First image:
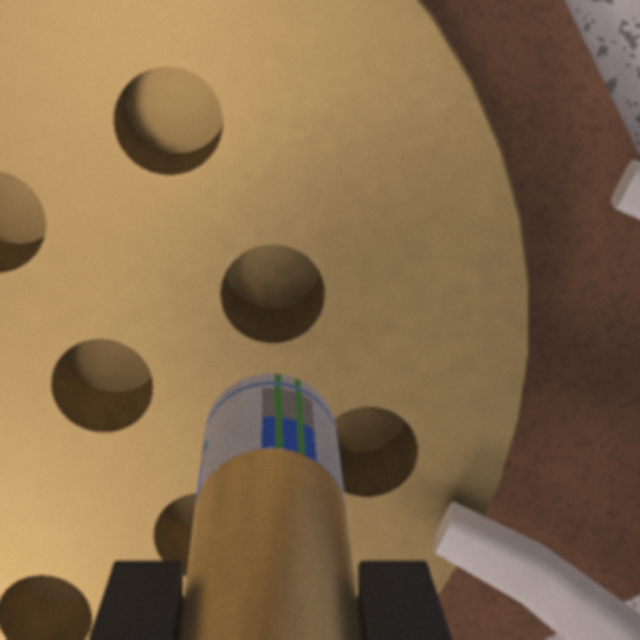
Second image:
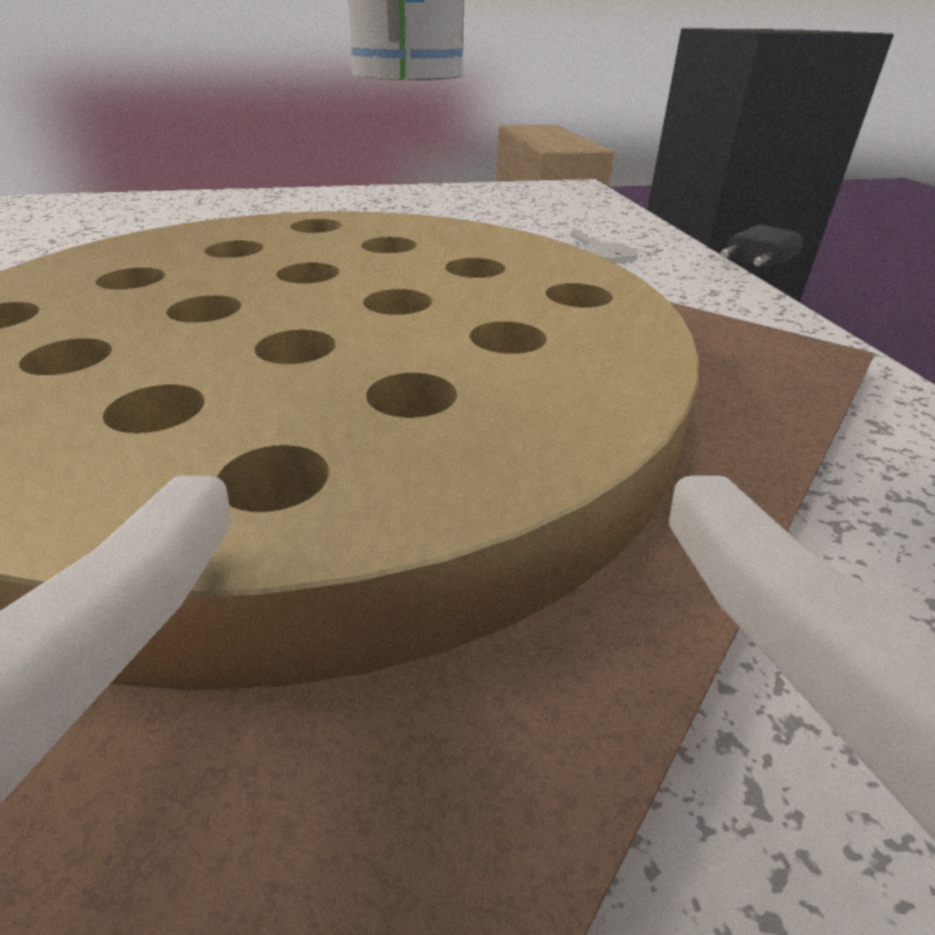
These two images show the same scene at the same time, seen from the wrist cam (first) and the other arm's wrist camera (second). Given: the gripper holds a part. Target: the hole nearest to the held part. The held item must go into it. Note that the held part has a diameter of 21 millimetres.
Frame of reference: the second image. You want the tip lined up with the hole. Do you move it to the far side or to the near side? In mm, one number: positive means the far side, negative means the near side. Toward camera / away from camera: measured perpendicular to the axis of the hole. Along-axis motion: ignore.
-1
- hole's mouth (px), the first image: (272, 294)
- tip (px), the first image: (270, 432)
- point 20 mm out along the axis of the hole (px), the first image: (272, 327)
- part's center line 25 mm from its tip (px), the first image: (270, 515)
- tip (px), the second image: (408, 76)
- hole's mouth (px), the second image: (411, 393)
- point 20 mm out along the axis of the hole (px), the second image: (409, 320)
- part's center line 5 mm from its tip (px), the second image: (407, 44)
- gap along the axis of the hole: 69 mm
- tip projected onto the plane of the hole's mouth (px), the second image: (415, 392)
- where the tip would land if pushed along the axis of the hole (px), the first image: (270, 289)
